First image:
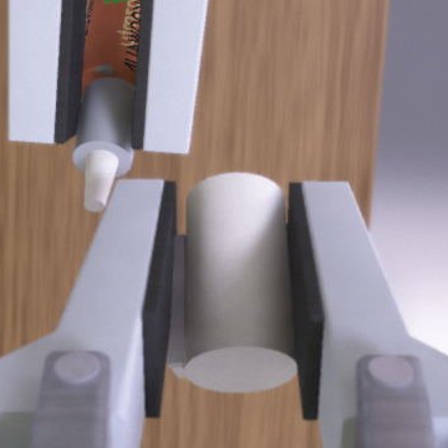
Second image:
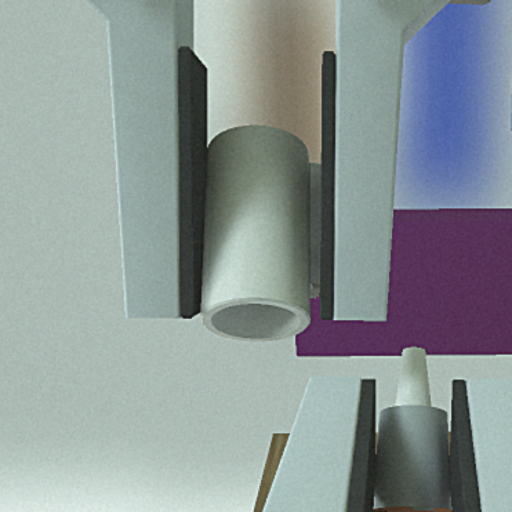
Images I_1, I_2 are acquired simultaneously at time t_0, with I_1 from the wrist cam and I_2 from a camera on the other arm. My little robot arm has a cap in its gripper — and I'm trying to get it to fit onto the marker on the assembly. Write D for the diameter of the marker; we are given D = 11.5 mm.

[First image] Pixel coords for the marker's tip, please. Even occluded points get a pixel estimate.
[94, 205]

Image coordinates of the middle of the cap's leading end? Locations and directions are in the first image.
[235, 200]

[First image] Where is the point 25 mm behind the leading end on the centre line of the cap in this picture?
[240, 343]

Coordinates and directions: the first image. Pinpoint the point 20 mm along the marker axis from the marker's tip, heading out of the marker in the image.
[76, 309]

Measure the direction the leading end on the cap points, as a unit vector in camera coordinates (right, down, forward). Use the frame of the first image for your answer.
[-0.02, -0.79, 0.61]

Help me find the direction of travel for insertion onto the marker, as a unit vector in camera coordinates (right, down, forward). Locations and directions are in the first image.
[0.04, -0.76, 0.65]

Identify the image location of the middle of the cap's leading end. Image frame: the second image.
[255, 321]

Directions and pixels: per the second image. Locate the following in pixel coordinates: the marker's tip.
[413, 350]

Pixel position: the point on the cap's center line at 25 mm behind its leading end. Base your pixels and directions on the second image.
[258, 176]

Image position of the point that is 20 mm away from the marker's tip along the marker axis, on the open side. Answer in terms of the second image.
[415, 233]

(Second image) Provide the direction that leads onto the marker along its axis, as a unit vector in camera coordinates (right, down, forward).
[-0.01, 0.94, -0.34]

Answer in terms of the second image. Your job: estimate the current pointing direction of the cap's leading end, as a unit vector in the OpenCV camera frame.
[0.05, 0.92, -0.38]

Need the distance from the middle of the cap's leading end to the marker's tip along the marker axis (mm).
1.9 mm

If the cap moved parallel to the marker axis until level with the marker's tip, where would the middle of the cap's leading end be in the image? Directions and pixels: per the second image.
[255, 333]

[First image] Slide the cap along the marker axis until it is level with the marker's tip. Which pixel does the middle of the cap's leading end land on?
[235, 191]

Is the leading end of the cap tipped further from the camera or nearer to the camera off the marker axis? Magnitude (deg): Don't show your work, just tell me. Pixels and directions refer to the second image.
Nearer, 2.7°

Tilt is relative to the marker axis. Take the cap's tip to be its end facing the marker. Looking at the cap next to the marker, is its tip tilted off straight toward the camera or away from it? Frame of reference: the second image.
Its tip is tilted off toward the camera.

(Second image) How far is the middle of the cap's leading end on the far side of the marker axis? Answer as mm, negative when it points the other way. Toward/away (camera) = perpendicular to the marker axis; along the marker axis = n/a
-5.0

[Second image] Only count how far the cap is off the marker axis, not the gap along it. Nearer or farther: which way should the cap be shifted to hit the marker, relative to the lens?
Farther

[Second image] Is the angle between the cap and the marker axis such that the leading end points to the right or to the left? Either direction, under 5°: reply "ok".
ok

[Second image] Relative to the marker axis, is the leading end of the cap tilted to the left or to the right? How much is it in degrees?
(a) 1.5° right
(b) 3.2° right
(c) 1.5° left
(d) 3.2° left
b

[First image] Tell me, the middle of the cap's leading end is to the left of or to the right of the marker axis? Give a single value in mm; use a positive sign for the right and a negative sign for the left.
23.2

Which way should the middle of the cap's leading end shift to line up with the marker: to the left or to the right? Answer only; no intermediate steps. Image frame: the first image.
Left
